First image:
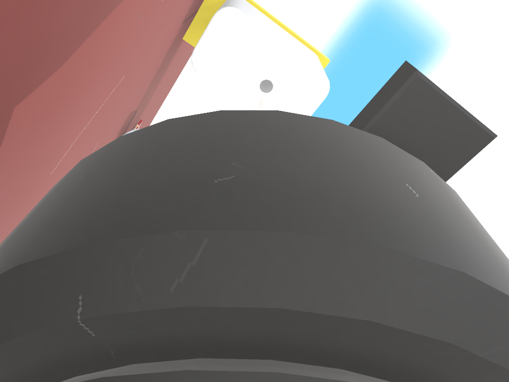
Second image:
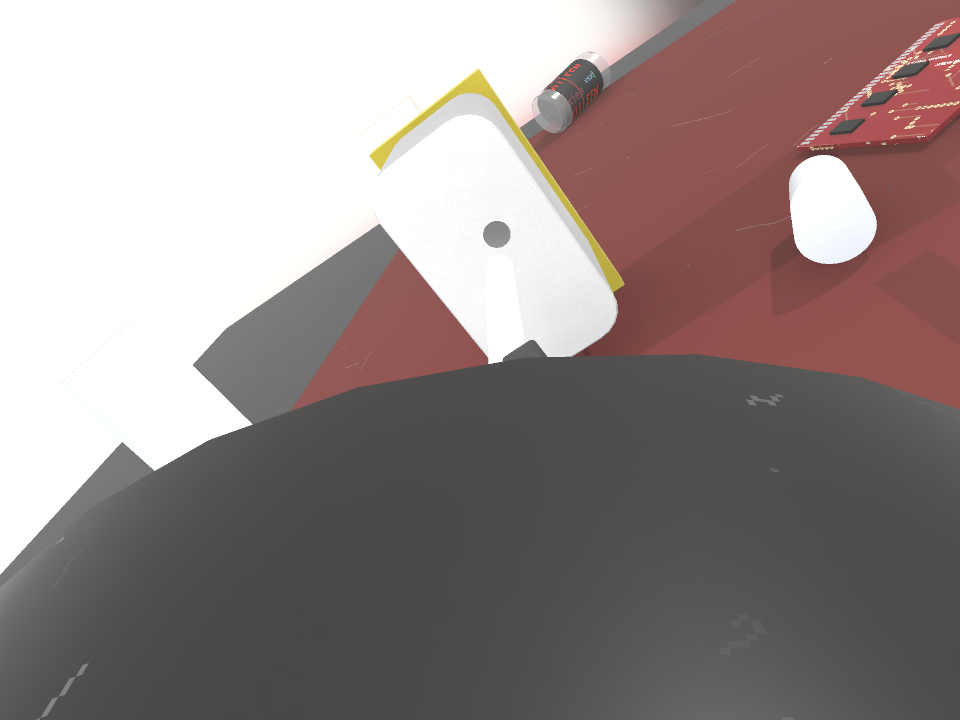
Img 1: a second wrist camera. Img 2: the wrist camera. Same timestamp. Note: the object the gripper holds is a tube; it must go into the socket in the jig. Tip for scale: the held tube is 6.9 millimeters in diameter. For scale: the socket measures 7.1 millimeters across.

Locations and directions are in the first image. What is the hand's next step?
It's lined up and straight, so push it straight in.
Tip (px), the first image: (266, 103)
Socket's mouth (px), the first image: (266, 86)
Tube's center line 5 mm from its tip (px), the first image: (266, 107)
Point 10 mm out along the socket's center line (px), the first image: (266, 92)
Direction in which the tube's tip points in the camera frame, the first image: [0.04, -0.52, 0.85]
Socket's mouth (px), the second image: (496, 234)
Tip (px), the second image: (499, 269)
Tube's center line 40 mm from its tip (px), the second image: (507, 345)
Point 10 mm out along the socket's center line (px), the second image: (497, 246)
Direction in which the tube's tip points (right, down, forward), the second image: [-0.01, -0.44, 0.90]
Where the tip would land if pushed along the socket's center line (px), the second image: (496, 234)
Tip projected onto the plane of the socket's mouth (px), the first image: (266, 86)
